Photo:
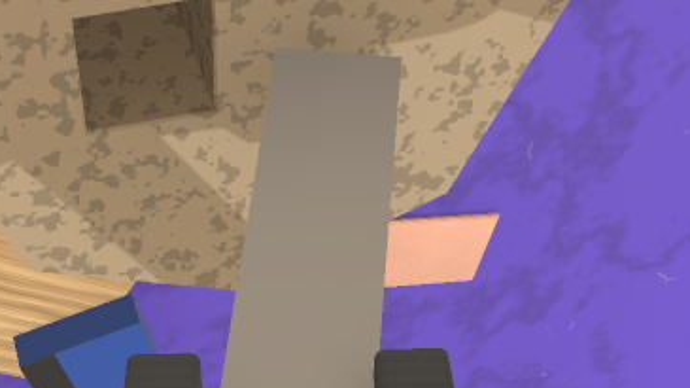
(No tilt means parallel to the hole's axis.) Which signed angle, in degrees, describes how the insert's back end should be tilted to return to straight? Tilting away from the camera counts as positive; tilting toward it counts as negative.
+8°
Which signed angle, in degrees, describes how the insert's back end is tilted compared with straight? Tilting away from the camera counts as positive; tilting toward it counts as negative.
-8°
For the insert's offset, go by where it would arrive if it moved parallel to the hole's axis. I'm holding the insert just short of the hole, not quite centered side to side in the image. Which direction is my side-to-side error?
Rightward.
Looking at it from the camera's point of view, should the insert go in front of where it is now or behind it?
front
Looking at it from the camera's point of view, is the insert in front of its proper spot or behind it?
behind
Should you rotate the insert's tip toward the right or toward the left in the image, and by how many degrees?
Toward the left, 20°
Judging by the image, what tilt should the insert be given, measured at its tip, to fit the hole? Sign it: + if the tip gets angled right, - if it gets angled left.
-20°
